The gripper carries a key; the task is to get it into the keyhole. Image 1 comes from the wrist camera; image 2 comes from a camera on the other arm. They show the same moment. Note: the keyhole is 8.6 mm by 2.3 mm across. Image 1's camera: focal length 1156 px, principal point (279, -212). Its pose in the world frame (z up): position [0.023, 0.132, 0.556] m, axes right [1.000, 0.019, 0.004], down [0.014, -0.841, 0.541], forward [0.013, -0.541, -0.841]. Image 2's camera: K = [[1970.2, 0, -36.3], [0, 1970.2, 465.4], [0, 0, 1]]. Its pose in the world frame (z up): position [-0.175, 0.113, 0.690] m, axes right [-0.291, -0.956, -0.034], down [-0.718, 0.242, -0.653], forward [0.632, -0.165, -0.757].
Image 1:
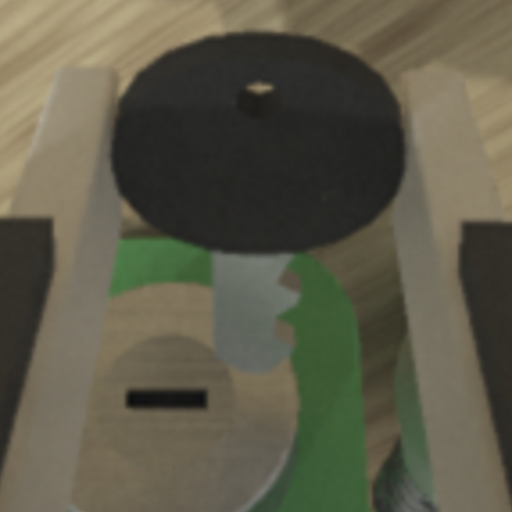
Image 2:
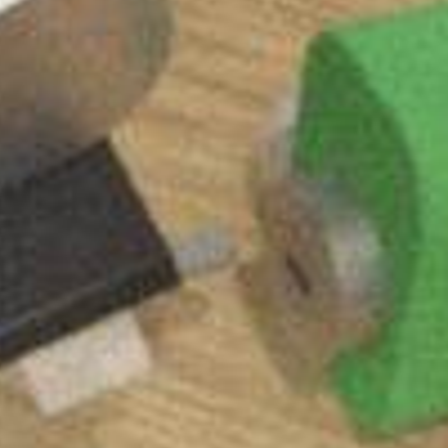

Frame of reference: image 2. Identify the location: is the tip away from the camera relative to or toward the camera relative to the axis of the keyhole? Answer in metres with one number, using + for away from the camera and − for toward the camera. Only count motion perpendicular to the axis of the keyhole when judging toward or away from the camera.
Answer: 0.007
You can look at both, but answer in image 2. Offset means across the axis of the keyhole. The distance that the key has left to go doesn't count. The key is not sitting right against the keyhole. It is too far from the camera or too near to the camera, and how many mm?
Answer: Too far from the camera, by 7 mm.
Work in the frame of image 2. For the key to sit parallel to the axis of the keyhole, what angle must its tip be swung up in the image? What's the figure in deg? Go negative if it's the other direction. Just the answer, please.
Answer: 0
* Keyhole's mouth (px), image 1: (166, 398)
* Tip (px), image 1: (255, 363)
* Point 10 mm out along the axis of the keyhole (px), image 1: (163, 343)
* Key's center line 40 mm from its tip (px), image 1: (259, 90)
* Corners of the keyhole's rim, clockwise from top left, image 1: (126, 387), (207, 388), (206, 409), (124, 409)
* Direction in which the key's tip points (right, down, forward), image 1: [-0.02, 0.84, 0.54]
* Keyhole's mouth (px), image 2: (297, 273)
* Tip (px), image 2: (232, 242)
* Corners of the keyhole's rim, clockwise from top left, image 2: (287, 248), (310, 287), (309, 298), (285, 260)
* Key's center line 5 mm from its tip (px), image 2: (201, 250)
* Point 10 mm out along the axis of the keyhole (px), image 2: (234, 289)
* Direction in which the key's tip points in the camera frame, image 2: [0.96, -0.24, 0.17]
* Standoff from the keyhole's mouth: 0.006 m
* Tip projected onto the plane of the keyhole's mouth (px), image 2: (273, 233)
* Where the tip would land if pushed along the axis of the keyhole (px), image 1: (255, 398)
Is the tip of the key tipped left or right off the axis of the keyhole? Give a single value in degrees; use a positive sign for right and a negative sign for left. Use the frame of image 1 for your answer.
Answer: 0
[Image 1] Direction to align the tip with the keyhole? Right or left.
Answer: Left
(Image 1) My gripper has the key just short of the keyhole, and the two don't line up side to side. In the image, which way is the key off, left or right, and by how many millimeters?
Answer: Right, 9 mm
